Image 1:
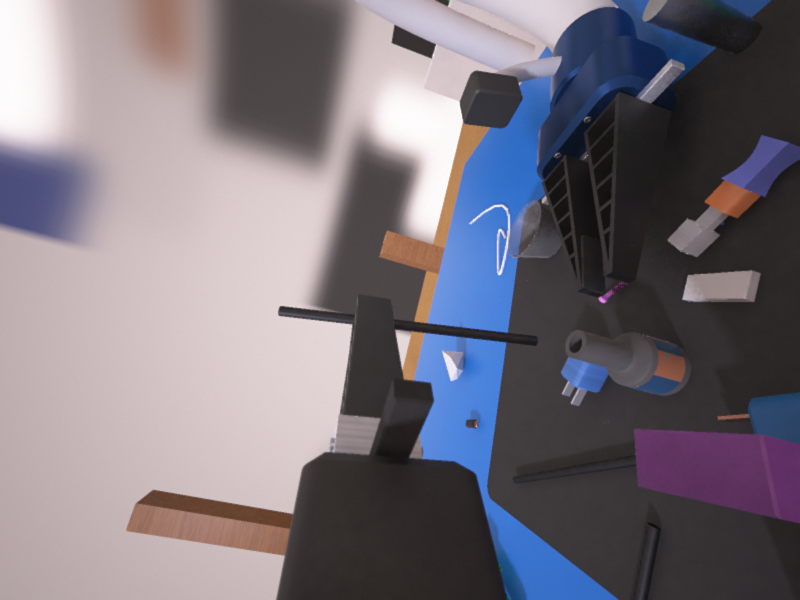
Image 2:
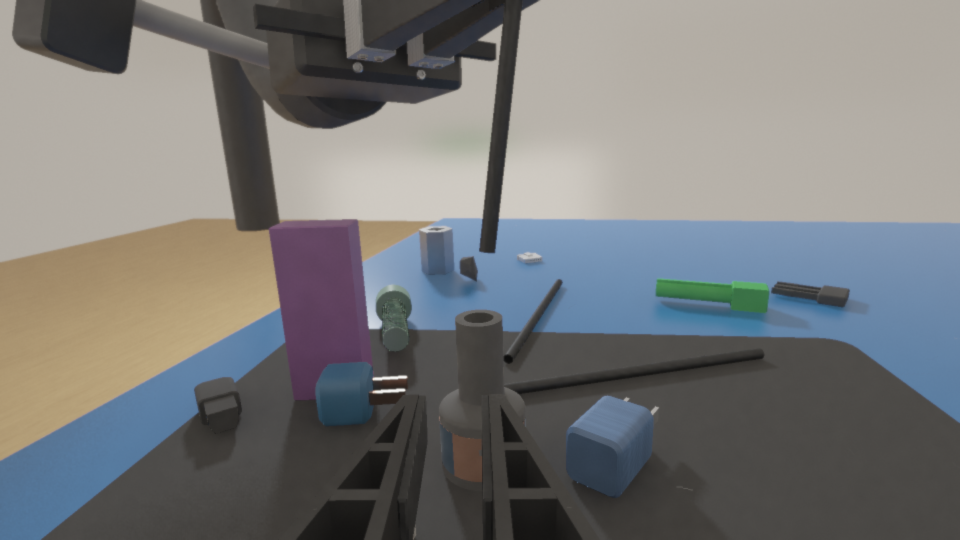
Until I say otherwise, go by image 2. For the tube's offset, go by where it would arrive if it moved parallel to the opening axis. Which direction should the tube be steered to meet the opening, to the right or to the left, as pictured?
It should be steered to the left.
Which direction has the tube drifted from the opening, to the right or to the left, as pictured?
It has drifted to the right.
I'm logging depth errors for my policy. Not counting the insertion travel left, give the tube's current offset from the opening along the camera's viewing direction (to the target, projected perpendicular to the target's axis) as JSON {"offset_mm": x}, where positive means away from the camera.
{"offset_mm": 3.2}
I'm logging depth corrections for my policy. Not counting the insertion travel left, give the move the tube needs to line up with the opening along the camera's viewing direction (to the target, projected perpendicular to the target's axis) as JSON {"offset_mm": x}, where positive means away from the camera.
{"offset_mm": -3.2}
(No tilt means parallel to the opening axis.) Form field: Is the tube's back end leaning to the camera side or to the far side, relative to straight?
The back end leans 6° to the far side.
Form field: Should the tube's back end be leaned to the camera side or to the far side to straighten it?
The back end should be leaned 6° to the camera side.
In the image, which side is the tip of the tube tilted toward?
Left
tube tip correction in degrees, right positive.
8
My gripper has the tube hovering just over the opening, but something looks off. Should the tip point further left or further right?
Further right.
